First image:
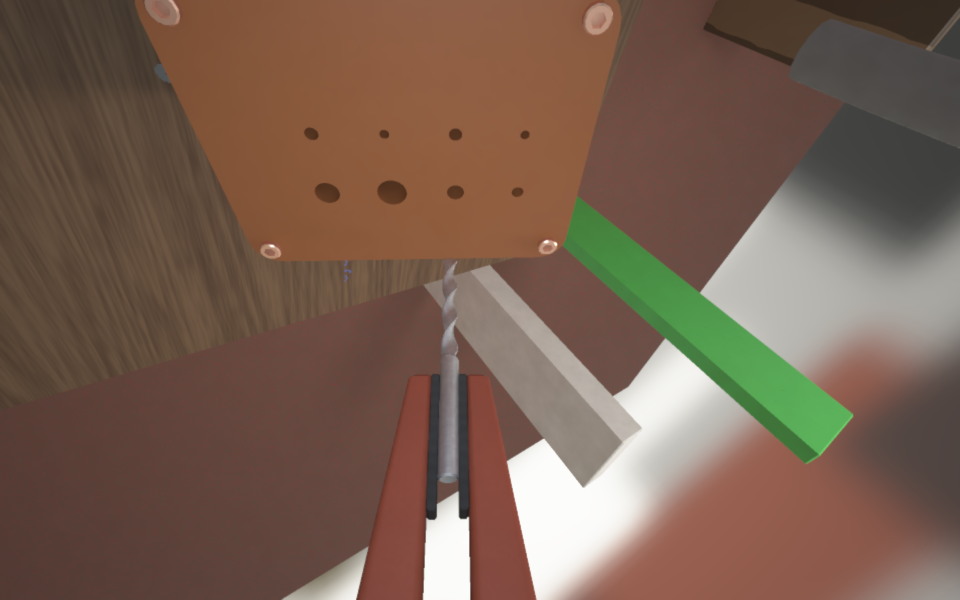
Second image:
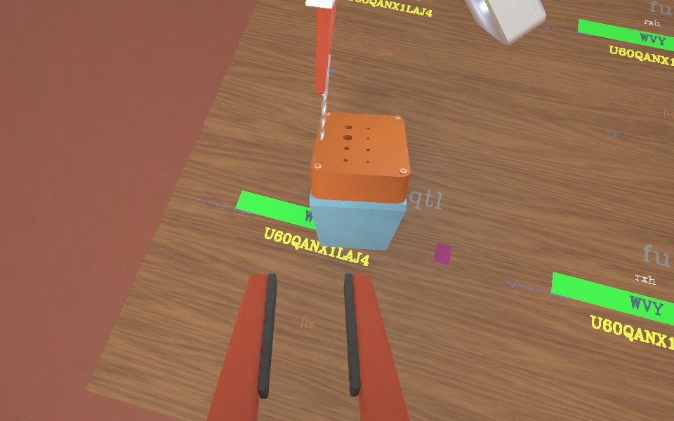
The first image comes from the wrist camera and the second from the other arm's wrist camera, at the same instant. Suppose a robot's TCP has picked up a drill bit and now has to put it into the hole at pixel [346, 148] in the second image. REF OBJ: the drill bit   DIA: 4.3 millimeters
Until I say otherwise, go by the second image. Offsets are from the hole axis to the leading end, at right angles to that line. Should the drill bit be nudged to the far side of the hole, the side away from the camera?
No
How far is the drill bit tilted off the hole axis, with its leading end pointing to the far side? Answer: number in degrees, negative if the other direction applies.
-1
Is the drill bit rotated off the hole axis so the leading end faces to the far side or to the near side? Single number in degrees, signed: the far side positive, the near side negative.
-1
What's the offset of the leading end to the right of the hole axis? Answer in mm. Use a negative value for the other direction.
-20
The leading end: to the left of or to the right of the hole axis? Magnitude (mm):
Left, 20 mm
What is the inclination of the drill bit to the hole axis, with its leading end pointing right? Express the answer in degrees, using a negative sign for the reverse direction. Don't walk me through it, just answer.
-4
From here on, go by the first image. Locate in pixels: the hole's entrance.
(455, 192)
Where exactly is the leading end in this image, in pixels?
(450, 261)
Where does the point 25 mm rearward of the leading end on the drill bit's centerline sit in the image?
(449, 326)
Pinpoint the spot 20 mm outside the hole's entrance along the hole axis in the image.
(458, 244)
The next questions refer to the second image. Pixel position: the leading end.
(321, 138)
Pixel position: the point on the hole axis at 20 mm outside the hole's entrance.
(347, 125)
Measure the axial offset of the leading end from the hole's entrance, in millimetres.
6 mm
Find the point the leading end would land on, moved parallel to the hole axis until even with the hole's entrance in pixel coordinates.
(321, 145)
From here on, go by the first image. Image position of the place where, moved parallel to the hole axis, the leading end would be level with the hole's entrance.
(449, 246)
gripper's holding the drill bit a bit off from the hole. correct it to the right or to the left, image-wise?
to the right
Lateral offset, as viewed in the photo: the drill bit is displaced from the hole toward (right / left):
Left
